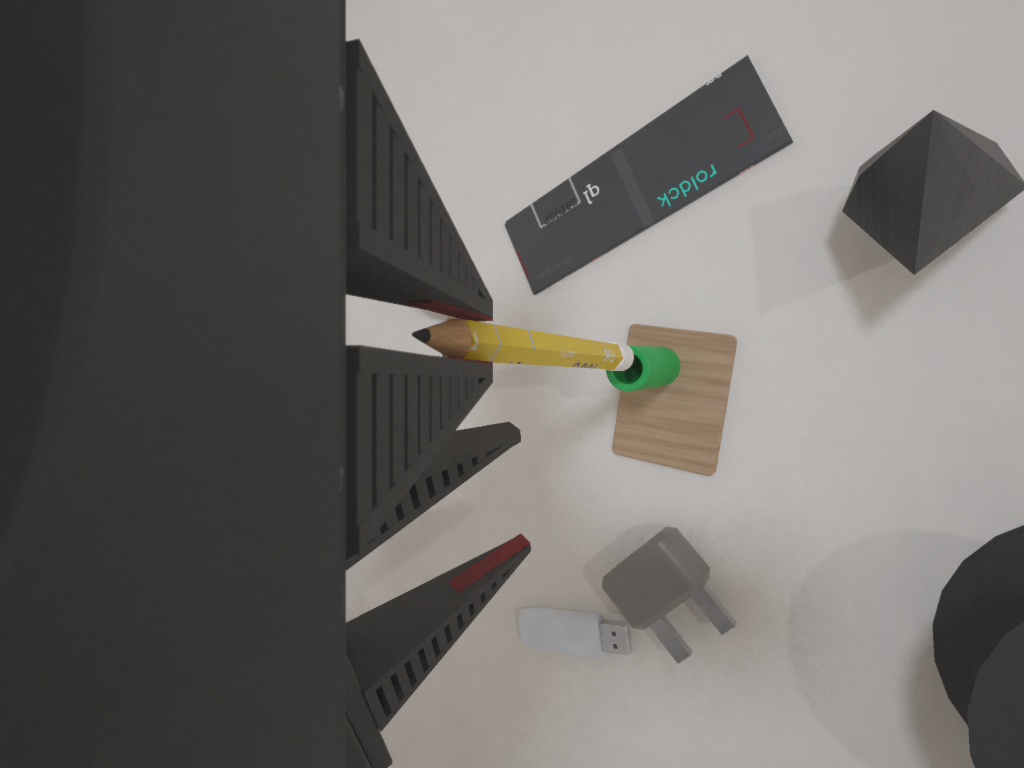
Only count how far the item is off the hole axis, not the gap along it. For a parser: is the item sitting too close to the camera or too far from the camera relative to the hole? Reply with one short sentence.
It is too close to the camera.
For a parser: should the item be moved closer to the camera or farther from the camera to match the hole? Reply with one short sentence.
It should be moved farther from the camera.
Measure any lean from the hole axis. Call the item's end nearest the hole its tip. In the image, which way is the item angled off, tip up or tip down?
Tip down
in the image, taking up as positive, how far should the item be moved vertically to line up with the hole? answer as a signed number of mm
-3.8 mm
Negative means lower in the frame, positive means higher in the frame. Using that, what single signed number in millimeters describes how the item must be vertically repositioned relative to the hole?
-3.8 mm
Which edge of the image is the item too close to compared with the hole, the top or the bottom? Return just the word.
top
